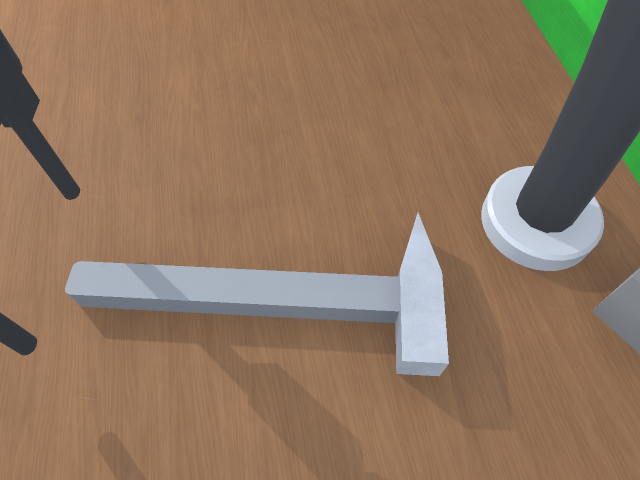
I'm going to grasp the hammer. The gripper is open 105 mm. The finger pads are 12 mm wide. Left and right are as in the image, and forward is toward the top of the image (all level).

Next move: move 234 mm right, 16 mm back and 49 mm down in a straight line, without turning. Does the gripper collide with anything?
Yes
